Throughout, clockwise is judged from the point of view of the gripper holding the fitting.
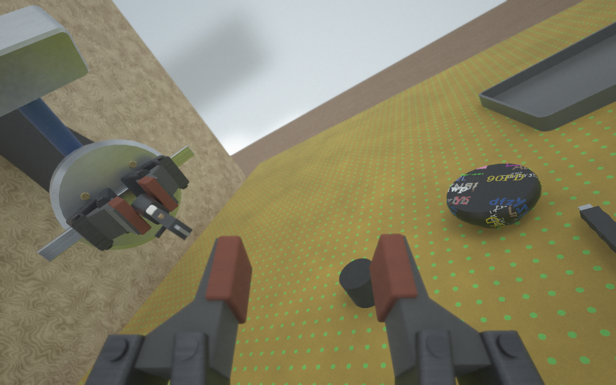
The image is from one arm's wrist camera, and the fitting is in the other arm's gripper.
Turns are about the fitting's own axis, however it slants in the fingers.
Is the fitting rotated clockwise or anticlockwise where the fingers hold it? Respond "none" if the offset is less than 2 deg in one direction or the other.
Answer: Clockwise
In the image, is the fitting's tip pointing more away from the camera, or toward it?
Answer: Toward
